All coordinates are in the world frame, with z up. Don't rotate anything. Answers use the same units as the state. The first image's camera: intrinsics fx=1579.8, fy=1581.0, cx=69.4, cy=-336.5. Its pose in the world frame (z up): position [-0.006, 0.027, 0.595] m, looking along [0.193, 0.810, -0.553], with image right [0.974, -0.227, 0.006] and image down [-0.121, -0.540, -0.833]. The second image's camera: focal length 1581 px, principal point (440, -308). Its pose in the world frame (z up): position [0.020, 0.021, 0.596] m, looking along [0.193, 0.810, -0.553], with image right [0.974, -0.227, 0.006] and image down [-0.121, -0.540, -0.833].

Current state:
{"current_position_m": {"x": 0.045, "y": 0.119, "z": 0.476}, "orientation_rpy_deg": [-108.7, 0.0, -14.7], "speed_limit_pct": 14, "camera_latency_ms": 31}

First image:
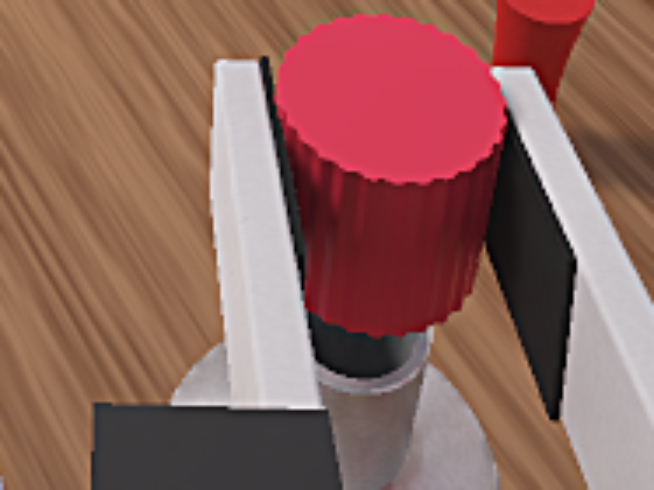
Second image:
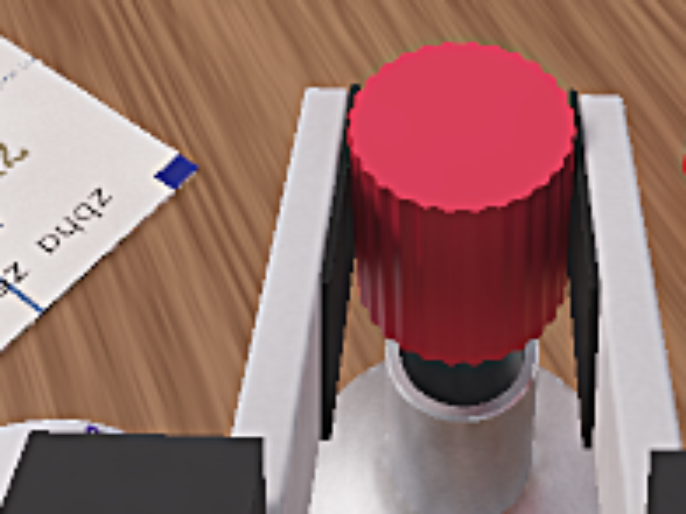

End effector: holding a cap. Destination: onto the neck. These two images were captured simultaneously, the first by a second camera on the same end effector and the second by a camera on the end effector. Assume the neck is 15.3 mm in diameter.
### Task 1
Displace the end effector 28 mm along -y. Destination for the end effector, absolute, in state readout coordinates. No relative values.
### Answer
{"x": 0.045, "y": 0.091, "z": 0.476}
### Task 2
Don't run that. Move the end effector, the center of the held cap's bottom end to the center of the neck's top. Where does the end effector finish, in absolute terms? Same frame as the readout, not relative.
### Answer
{"x": 0.046, "y": 0.120, "z": 0.462}
